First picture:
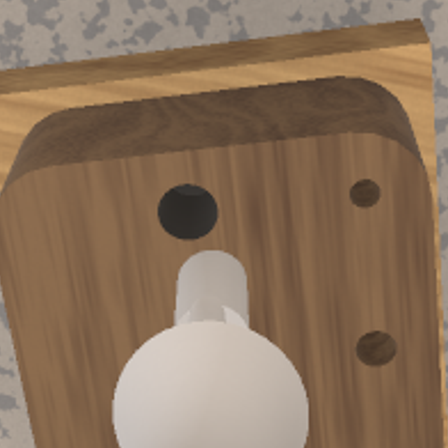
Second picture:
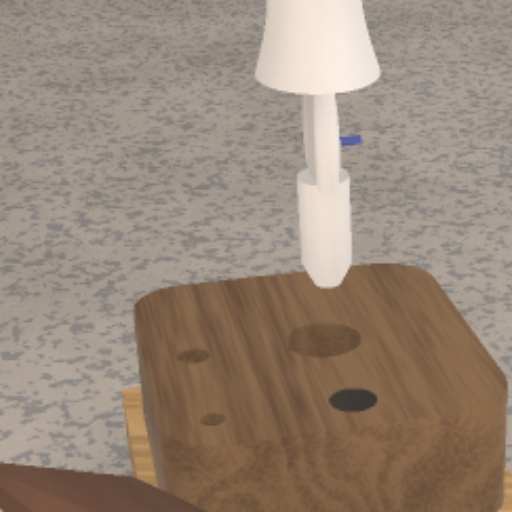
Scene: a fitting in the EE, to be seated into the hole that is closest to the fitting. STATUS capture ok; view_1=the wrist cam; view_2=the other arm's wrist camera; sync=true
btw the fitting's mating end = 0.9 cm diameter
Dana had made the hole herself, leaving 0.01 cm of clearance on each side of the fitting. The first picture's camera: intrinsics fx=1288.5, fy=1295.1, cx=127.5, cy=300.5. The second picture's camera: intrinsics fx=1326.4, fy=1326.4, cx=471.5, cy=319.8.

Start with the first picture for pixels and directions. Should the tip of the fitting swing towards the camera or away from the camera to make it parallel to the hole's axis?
Towards

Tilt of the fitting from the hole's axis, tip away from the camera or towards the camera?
Away

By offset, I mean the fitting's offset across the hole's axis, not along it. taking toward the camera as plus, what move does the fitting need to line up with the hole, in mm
-3.8 mm

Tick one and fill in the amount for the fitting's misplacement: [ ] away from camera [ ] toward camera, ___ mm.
Toward camera, 3.8 mm
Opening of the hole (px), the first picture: (187, 212)
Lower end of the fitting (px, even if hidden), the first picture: (212, 269)
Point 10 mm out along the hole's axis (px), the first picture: (185, 240)
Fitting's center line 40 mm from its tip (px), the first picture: (210, 423)
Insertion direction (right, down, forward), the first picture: [0.08, -0.46, 0.88]
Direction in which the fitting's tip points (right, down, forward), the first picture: [0.06, -0.42, 0.90]
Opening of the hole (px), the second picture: (353, 399)
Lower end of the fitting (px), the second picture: (328, 281)
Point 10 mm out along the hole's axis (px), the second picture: (352, 353)
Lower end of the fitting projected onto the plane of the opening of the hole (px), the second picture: (332, 410)
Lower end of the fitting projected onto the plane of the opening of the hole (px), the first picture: (216, 191)

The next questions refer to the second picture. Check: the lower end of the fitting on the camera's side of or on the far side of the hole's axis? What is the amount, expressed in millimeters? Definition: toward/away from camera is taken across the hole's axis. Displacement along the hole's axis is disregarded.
Camera's side, 3.9 mm

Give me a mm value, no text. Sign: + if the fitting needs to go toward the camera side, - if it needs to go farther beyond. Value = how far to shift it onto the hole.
-3.9

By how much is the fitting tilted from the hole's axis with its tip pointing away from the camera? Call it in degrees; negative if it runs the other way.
3

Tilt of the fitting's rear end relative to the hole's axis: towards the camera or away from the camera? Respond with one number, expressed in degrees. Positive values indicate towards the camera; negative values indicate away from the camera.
3
